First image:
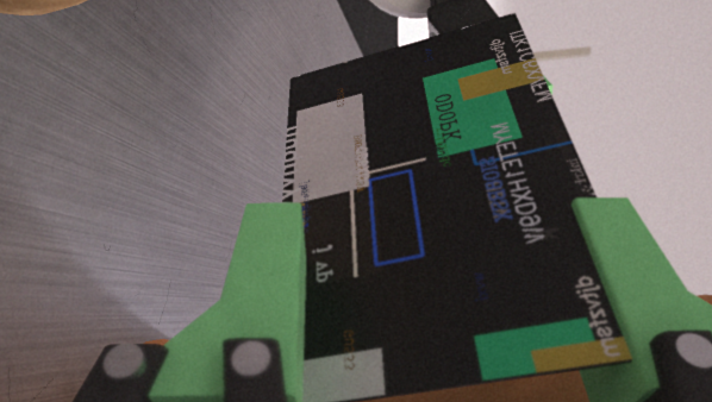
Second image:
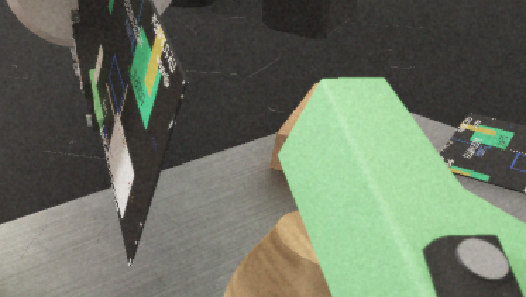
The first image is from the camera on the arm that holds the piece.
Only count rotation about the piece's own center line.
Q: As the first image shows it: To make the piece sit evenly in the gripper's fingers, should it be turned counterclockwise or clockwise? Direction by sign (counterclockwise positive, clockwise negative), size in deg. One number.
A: -17
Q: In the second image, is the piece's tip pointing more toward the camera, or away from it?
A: Toward
